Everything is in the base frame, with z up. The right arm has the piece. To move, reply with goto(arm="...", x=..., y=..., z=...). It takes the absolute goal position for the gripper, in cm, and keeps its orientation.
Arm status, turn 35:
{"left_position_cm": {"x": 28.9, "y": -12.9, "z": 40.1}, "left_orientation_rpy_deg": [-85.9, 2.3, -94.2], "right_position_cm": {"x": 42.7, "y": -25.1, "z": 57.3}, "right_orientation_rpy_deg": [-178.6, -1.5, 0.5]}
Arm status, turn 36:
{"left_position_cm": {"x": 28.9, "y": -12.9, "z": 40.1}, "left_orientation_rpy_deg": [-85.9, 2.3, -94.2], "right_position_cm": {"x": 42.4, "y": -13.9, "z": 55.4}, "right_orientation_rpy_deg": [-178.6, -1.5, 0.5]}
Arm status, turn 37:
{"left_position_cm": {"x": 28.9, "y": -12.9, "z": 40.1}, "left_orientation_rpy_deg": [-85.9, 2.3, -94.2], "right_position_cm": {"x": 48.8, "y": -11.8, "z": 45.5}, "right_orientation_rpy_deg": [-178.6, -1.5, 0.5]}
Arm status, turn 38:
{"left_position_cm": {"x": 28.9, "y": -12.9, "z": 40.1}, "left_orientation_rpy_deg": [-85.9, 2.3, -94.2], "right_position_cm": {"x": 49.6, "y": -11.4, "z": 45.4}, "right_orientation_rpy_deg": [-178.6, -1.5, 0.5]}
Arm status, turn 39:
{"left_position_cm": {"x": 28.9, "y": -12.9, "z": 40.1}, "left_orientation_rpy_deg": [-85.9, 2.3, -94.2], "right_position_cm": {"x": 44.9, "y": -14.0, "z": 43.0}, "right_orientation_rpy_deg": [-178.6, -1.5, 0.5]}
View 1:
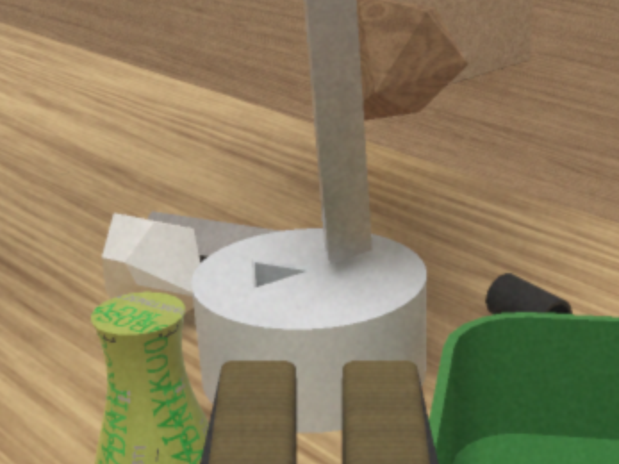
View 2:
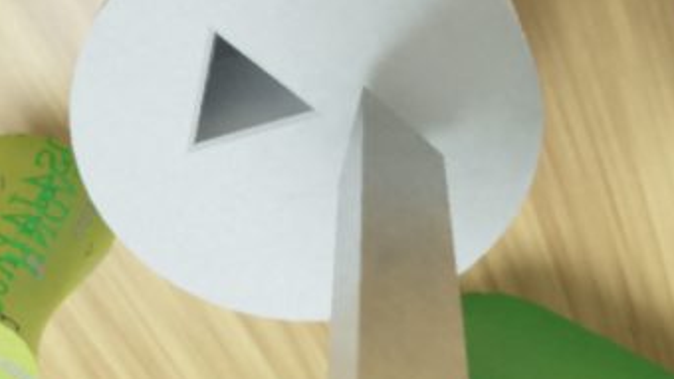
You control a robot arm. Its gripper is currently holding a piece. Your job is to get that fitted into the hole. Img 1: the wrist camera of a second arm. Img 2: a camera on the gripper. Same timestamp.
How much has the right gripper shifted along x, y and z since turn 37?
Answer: {"x": -3.9, "y": -2.2, "z": -2.5}
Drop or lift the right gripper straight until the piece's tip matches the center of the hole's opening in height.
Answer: goto(arm="right", x=44.9, y=-14.0, z=42.6)
